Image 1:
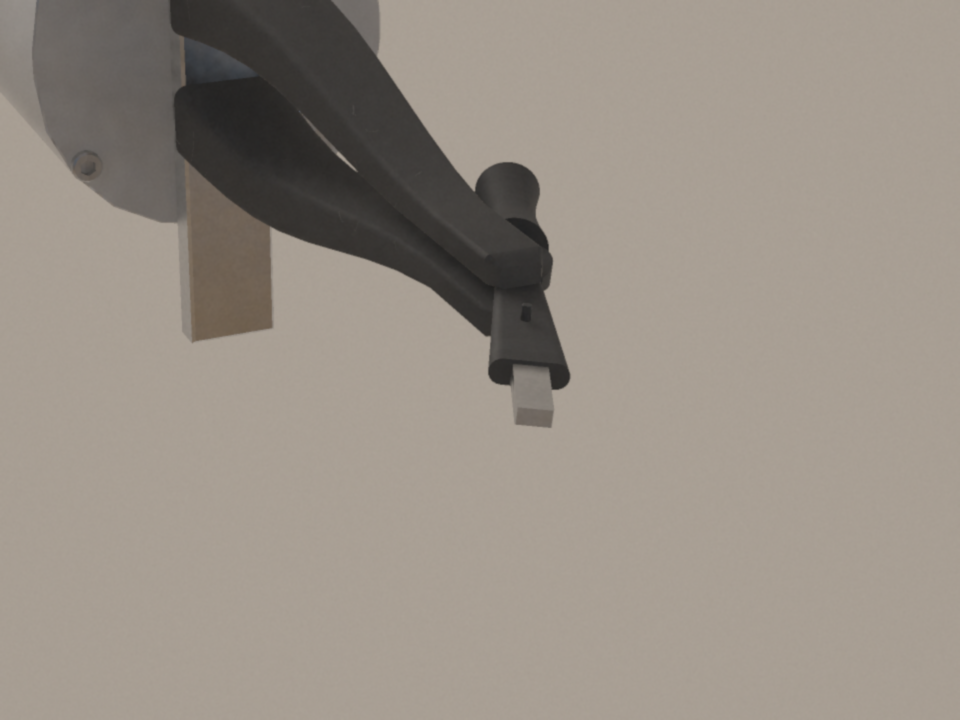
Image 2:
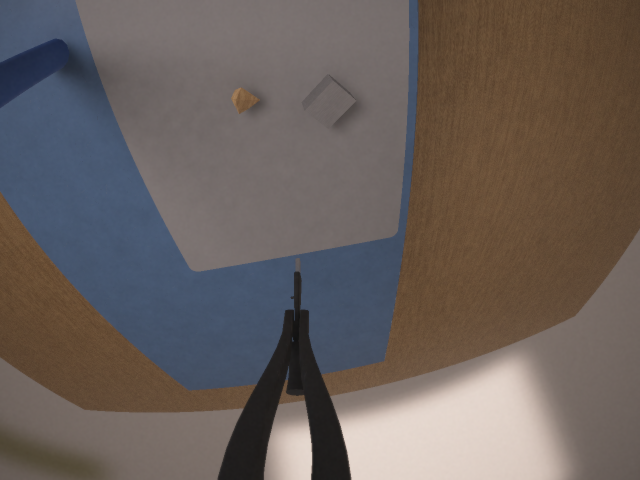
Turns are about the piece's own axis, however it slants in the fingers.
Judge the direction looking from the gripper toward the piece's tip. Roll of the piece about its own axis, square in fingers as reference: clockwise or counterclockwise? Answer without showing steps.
counterclockwise
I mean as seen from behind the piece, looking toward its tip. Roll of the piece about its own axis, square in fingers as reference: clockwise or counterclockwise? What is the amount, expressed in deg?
6 degrees counterclockwise
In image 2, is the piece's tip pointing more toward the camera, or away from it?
away
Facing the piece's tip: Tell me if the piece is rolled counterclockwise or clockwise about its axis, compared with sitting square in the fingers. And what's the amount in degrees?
6 degrees clockwise
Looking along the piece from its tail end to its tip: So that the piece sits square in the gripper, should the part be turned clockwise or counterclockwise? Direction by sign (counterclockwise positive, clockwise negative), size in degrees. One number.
-6
